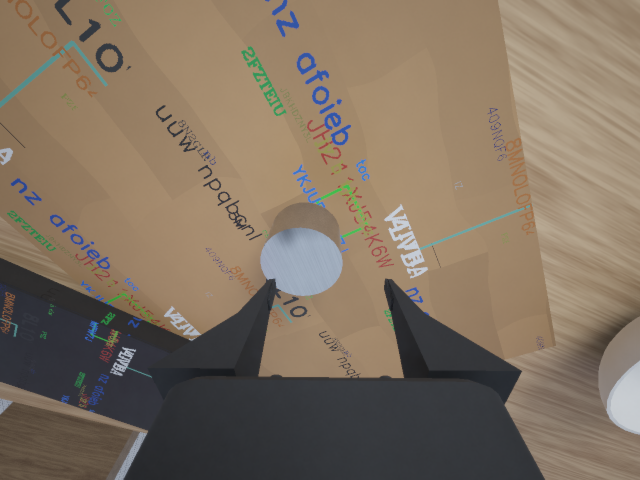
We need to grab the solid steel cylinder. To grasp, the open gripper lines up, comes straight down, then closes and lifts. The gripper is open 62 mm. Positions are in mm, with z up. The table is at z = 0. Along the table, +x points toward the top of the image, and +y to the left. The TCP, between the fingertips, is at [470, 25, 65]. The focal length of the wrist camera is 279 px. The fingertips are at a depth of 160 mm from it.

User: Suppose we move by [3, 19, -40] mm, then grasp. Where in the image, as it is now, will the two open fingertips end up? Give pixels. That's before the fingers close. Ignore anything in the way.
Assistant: [257, 244] and [346, 243]

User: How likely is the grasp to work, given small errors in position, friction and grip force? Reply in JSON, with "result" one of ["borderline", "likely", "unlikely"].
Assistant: {"result": "likely"}

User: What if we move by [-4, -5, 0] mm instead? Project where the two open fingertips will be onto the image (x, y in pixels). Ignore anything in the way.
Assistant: [285, 289] and [392, 289]

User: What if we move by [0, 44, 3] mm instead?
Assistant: [198, 285] and [307, 285]

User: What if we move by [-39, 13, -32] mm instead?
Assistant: [269, 297] and [353, 297]

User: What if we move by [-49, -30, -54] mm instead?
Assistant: [327, 290] and [403, 289]
